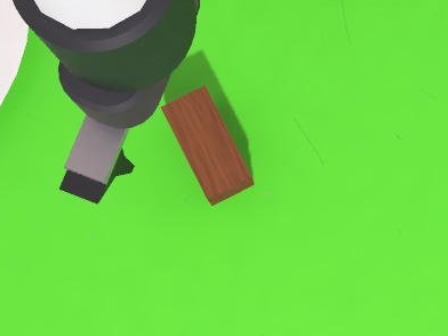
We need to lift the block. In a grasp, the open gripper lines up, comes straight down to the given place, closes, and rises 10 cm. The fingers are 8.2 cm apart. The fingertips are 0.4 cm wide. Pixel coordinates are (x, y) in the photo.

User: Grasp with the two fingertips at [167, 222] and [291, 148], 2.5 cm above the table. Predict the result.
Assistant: It's held firmly, and lifts cleanly.
